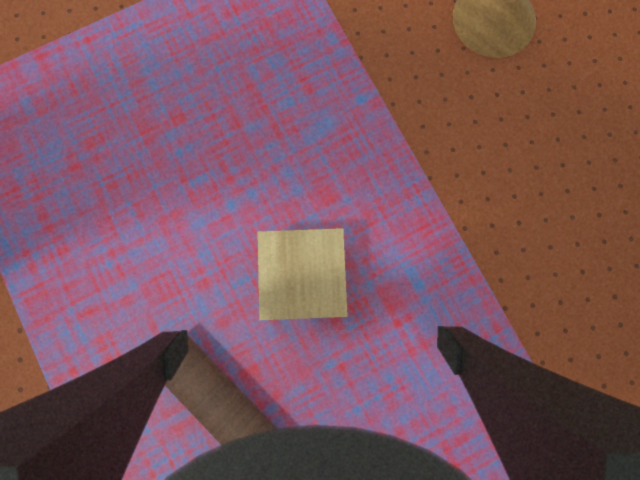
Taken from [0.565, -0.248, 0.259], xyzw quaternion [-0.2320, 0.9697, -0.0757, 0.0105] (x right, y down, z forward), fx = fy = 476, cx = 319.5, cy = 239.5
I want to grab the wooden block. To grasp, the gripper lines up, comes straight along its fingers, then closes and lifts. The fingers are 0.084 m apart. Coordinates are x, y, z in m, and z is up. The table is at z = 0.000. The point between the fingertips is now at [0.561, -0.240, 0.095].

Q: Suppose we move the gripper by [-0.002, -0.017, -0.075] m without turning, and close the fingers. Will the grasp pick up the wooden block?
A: Yes.

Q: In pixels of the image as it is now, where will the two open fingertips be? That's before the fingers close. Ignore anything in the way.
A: [247, 303] and [416, 300]

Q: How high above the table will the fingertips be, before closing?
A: 0.019 m
